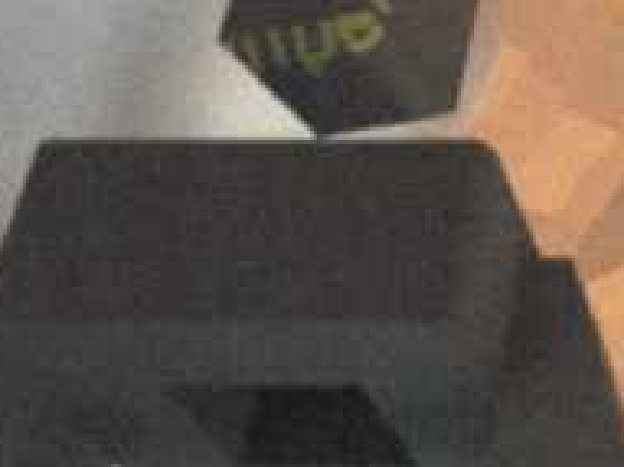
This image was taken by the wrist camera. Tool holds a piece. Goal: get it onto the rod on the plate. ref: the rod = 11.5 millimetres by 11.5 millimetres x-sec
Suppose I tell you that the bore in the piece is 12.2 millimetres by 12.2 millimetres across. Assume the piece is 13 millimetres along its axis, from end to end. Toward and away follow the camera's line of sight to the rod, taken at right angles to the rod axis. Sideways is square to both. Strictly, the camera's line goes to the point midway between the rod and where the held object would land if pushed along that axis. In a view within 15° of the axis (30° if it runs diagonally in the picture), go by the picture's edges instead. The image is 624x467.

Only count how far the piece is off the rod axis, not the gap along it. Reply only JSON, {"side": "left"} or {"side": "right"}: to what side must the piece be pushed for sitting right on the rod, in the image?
{"side": "left"}

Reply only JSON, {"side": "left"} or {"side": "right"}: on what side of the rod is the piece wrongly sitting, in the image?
{"side": "right"}

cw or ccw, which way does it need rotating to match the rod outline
ccw

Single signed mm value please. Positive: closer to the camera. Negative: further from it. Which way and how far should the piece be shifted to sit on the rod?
2.7

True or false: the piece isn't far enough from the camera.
False
